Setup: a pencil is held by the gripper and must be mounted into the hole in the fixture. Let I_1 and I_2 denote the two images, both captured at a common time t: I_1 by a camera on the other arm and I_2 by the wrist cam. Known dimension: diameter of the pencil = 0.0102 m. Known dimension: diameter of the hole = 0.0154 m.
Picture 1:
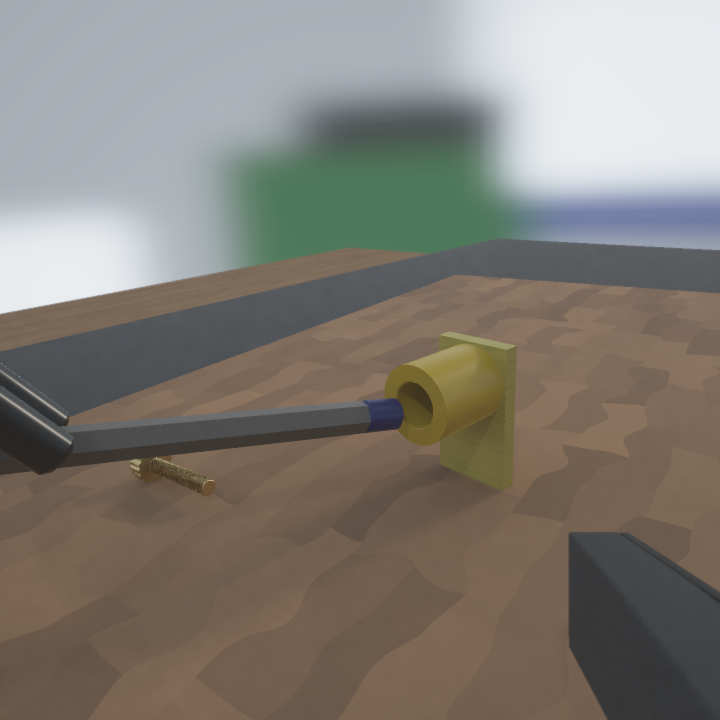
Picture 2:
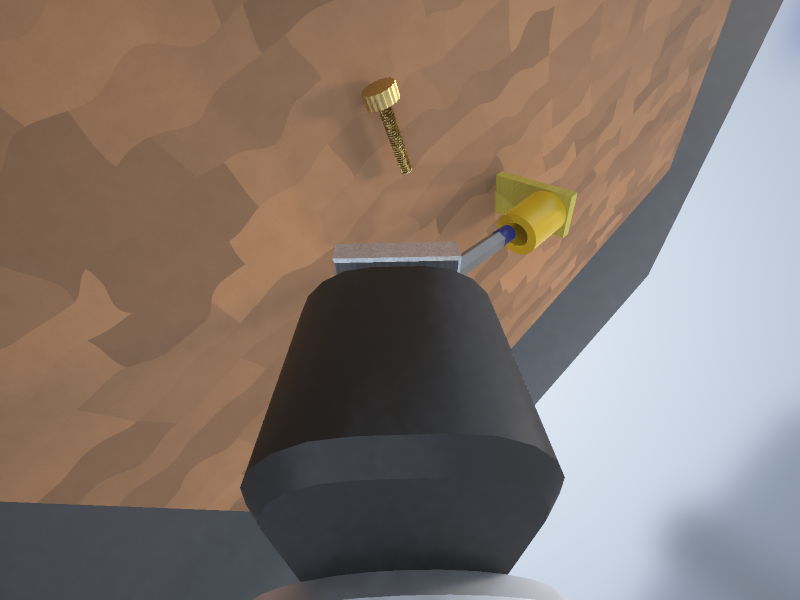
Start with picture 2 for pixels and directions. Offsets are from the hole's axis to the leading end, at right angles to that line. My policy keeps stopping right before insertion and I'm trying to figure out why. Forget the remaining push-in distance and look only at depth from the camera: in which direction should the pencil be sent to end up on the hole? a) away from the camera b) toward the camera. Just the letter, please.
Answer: a
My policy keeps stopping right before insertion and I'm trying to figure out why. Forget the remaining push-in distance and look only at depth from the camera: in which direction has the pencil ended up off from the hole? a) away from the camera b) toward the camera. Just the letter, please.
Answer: b
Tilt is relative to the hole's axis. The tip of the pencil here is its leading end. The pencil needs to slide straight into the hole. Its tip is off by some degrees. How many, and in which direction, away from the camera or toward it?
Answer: 16.6 degrees, away from the camera.
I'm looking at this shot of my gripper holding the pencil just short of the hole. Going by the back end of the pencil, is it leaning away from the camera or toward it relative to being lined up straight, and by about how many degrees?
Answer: Toward the camera, 16.6°
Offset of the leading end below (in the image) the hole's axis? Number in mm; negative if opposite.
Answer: -3.7
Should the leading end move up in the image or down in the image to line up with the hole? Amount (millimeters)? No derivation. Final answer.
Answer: 3.7 mm down
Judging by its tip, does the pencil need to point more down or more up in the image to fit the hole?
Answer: up
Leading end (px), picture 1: [396, 413]
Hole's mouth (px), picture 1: [414, 405]
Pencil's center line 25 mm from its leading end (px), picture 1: [325, 420]
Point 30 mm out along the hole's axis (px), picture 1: [342, 436]
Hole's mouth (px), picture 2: [515, 234]
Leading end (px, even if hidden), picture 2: [507, 232]
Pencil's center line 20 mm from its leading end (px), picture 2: [490, 244]
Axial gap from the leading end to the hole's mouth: 4.6 mm
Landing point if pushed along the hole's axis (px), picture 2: [512, 228]
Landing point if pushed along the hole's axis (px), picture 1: [406, 409]
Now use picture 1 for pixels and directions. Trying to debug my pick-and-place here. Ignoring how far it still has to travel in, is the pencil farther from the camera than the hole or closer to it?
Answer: Farther
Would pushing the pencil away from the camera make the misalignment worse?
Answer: Yes
